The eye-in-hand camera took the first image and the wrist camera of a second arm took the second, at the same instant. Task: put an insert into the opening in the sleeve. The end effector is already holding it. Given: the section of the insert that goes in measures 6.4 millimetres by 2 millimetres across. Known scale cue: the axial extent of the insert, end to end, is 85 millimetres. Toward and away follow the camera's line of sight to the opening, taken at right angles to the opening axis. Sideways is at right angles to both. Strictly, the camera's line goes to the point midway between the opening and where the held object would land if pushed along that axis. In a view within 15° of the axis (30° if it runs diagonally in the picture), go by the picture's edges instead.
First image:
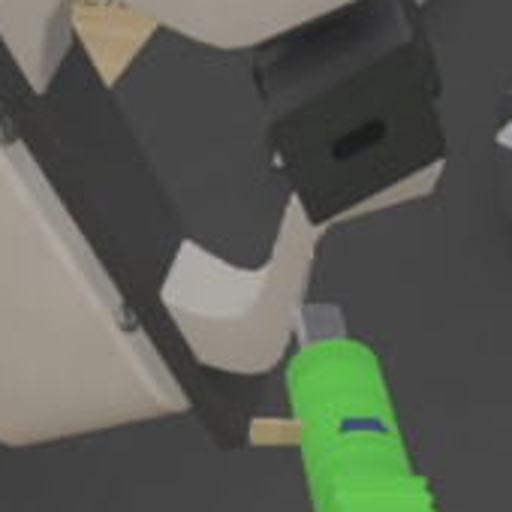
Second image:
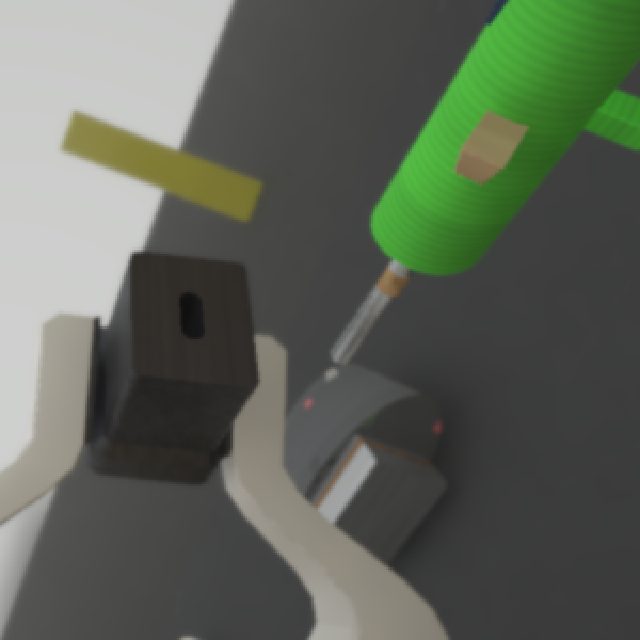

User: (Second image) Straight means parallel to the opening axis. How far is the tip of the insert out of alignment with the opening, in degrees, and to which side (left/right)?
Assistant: 2 degrees, right
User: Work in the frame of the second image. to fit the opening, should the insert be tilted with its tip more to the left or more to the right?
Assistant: left
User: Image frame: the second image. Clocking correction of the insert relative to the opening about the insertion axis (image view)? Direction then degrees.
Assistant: CCW 33 deg
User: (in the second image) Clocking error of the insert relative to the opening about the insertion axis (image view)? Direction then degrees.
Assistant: CW 33 deg
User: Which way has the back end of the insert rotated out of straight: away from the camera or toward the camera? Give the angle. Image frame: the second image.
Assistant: Away from the camera, 4°
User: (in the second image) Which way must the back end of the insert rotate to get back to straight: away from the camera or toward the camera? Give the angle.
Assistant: Toward the camera, 4°
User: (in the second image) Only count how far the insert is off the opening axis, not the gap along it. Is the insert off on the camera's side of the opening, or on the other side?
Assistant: the camera's side
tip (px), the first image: (315, 311)
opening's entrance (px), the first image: (358, 140)
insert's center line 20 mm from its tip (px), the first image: (338, 399)
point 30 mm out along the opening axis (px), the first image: (382, 271)
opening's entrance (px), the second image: (191, 315)
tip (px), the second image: (348, 344)
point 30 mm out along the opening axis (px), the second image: (294, 95)
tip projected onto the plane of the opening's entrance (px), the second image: (298, 408)
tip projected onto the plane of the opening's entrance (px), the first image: (309, 261)
